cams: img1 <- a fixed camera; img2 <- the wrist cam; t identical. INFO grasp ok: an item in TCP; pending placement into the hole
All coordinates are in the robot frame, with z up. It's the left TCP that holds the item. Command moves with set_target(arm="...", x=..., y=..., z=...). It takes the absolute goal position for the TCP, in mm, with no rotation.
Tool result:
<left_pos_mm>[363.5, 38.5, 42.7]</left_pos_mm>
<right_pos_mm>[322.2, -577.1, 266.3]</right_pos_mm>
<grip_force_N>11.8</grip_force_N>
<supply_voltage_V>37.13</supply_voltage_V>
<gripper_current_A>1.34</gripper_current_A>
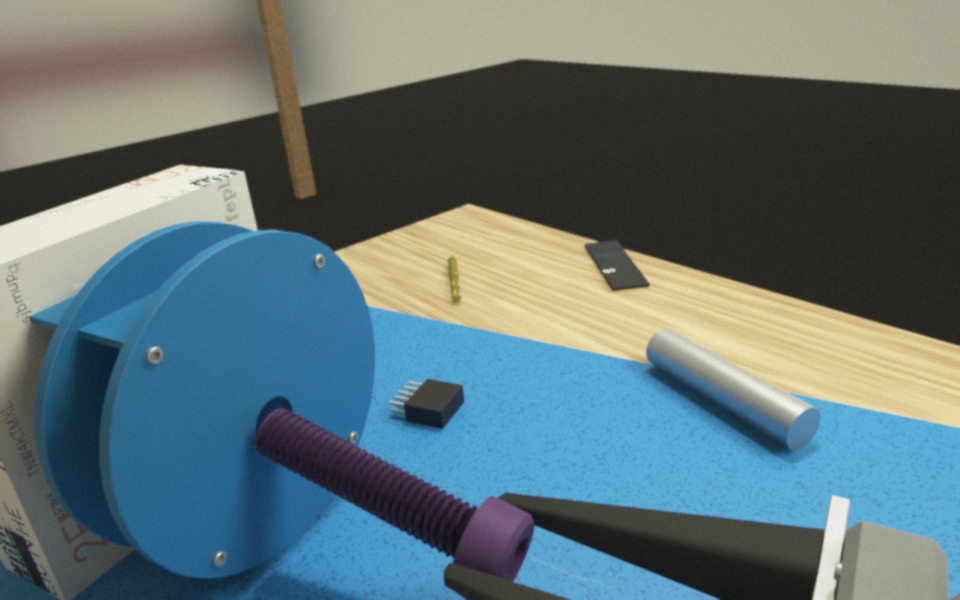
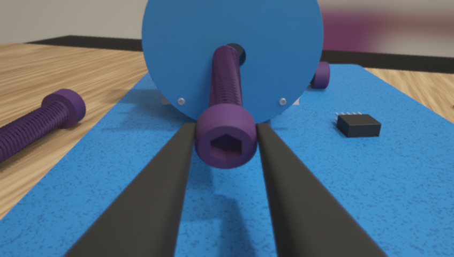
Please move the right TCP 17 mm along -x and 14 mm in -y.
set_target(arm="right", x=305.2, y=-591.1, z=266.3)
